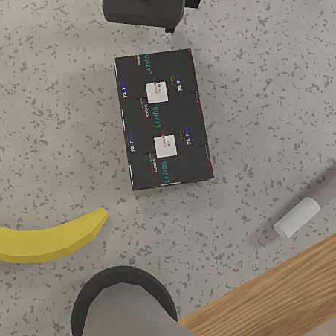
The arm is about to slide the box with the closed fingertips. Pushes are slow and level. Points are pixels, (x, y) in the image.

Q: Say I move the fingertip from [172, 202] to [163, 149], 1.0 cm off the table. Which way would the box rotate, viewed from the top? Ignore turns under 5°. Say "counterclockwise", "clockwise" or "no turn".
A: no turn
